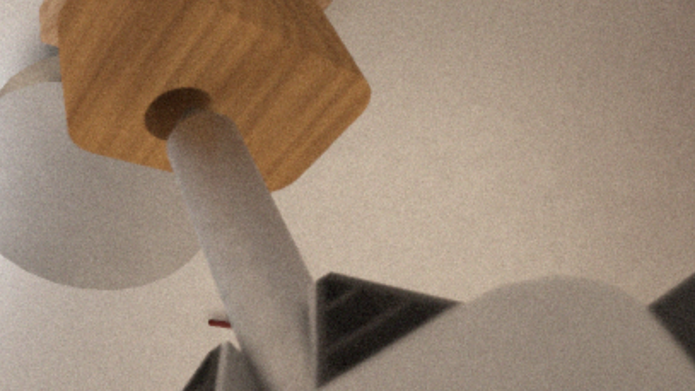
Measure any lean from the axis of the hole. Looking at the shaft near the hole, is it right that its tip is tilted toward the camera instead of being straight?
No
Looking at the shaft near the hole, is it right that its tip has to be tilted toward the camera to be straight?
Yes
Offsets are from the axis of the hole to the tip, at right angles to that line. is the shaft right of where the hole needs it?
yes
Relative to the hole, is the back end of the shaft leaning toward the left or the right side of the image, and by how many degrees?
Toward the right side, 3 degrees
